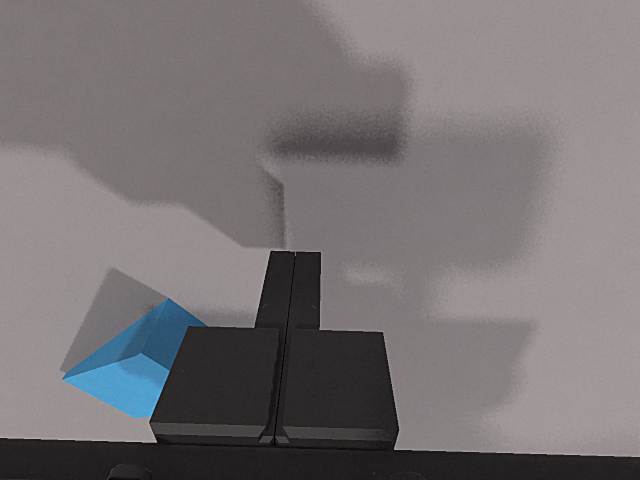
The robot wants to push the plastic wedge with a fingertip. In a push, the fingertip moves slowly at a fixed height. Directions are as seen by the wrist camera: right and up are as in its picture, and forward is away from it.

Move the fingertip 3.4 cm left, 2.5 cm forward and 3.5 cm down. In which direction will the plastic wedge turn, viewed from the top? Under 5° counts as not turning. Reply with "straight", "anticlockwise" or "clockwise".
clockwise
